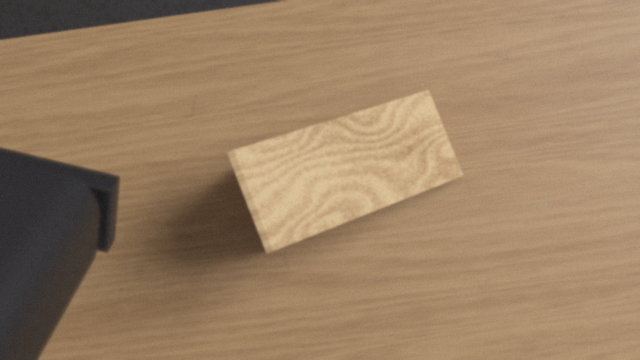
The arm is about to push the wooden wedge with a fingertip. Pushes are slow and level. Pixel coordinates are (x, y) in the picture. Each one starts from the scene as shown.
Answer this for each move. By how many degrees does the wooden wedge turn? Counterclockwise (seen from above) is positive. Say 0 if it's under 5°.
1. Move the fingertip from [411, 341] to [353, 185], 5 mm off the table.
19
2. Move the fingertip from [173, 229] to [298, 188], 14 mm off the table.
0
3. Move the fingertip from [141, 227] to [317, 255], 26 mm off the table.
35
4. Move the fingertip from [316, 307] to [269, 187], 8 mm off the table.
-38
